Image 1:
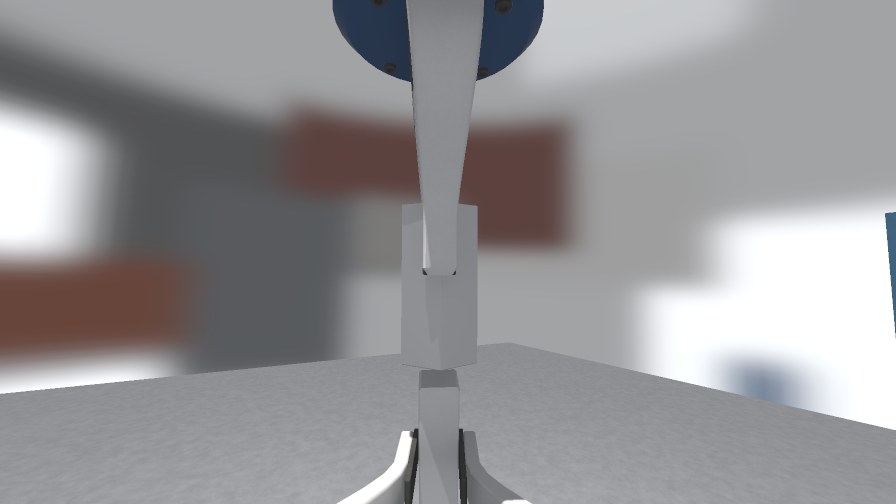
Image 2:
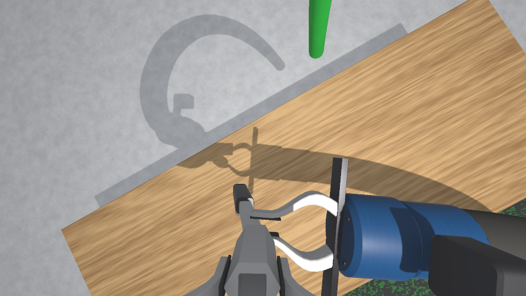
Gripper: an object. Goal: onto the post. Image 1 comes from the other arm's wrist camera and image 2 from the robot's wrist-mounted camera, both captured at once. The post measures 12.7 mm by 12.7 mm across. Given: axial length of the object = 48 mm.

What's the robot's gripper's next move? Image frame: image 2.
Swing the object's back end 9.4° right and 3.6° away from the camera, pivoting on its leading end. Then push it straight on.
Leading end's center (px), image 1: [438, 357]
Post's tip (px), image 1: [438, 378]
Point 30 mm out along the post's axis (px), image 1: [439, 287]
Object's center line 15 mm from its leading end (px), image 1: [438, 310]
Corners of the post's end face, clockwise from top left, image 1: [421, 370], [454, 369], [457, 386], [421, 387]
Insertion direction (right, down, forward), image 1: [-0.01, 0.99, 0.15]
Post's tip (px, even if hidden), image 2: [254, 236]
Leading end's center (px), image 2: [255, 240]
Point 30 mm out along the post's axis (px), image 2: [261, 258]
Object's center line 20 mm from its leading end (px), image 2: [254, 255]
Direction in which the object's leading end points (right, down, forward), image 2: [-0.01, 0.01, 1.00]
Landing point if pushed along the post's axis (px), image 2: [254, 236]
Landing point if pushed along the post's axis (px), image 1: [438, 377]
